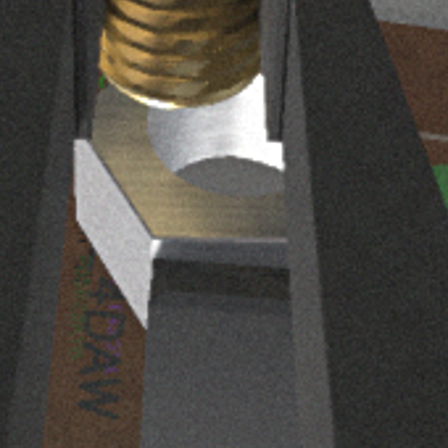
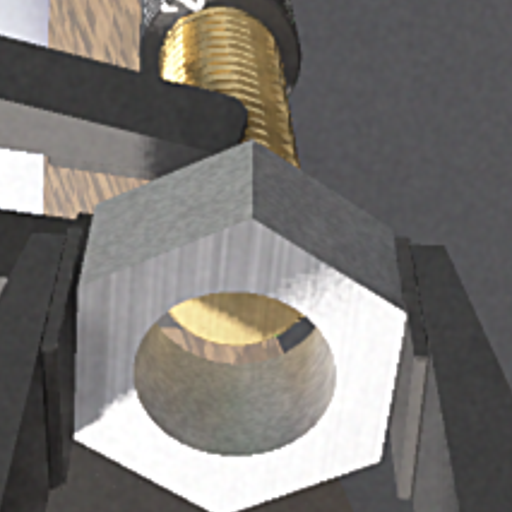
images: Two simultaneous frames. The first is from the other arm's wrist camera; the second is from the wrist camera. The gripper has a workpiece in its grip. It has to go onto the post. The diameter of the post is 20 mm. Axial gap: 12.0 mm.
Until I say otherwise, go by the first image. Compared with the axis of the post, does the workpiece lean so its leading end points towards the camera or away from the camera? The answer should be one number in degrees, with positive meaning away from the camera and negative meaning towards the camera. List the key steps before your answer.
Leading end at [239, 124]
10 mm back along its center line: [235, 183]
If it were straight, that would be at [236, 179]
The difference has a component of 4.1 px towards the camera
At about 7.03 px/mm, that's 4.1 / 7.03 = 0.6 mm
Its tail end leans asin(0.6 / 10) = 3° that way, so its leading end points away from the camera
Final answer: 3
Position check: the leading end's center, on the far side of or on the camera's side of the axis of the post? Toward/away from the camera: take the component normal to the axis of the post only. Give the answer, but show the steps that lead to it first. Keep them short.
The first image: leading end at [239, 124], post at [181, 41]
The second image: leading end at [237, 288], post at [238, 282]
Let g be the gap along the axis, d the offset away from the first image's camera, and s the offset to the right in the first image
s ≈ 6.7 mm
In the first image it looks 8.9 mm out along the axis: 0.67 g - 0.74 d + 0.02 s = 8.9
In the second image it looks -0.2 mm across the axis (right is positive): 0.99 d + 0.13 s = -0.2
Solving: g = 11.9 mm, d = -1.1 mm
Final answer: Camera's side
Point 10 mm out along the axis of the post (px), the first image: [180, 102]
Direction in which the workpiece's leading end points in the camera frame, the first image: [0.04, -0.79, -0.62]
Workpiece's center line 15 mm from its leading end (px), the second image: [235, 366]
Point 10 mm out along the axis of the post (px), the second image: [242, 328]
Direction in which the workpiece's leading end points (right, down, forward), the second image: [0.00, -0.54, 0.84]
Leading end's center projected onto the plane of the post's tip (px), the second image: [233, 234]
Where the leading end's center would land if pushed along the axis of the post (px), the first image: [244, 51]
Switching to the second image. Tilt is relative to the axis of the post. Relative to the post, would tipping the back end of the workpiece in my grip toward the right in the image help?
Yes
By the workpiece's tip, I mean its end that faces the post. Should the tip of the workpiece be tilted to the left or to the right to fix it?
The tip should be tilted to the left.
